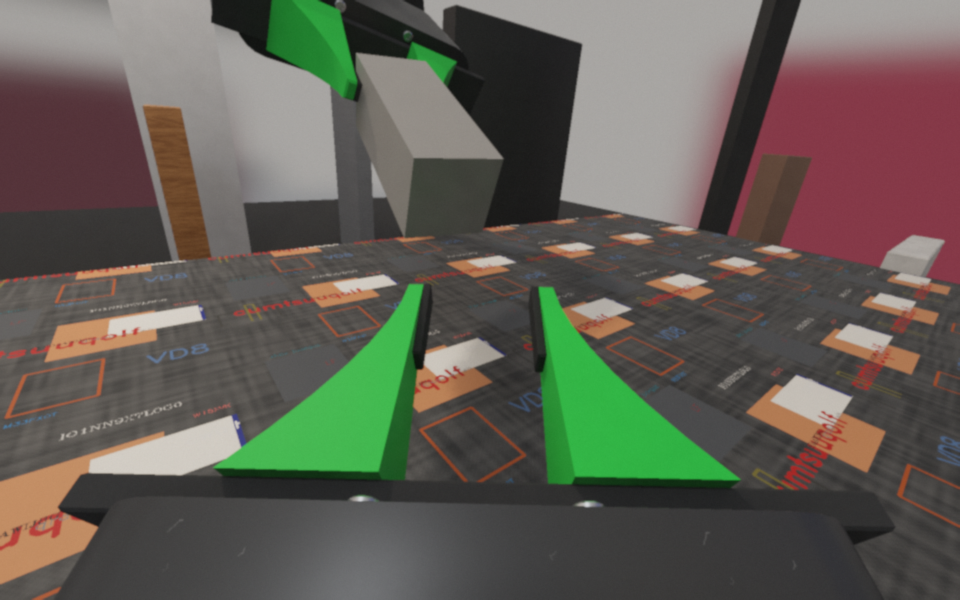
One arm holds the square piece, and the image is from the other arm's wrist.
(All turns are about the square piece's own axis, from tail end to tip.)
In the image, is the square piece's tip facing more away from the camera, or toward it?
toward

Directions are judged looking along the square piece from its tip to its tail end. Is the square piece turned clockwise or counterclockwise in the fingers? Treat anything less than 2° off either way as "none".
counterclockwise
